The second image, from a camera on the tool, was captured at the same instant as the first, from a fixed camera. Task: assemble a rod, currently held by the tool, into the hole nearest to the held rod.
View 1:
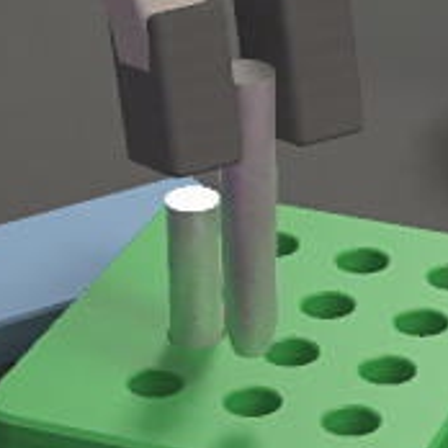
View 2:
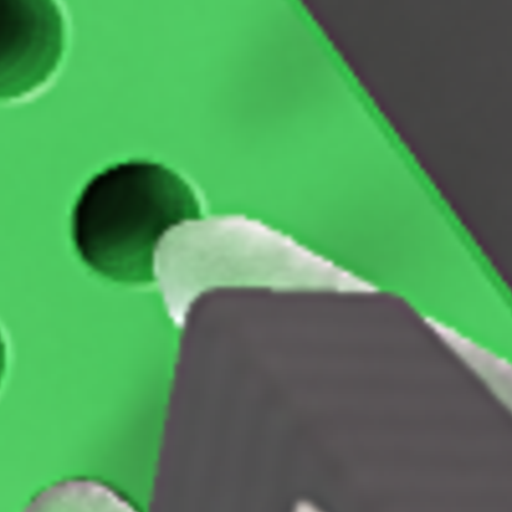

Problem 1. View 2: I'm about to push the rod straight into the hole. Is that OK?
Yes. It's lined up and straight, so guide it straight in.
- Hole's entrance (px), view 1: (252, 401)
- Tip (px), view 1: (251, 348)
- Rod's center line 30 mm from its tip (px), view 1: (246, 123)
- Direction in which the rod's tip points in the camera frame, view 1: [-0.01, 0.85, 0.53]
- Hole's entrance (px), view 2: (139, 224)
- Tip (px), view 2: (196, 261)
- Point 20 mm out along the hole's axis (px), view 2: (308, 331)
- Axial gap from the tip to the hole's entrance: 7.3 mm
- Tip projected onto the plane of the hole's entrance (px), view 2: (139, 225)
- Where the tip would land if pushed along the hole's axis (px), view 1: (252, 400)
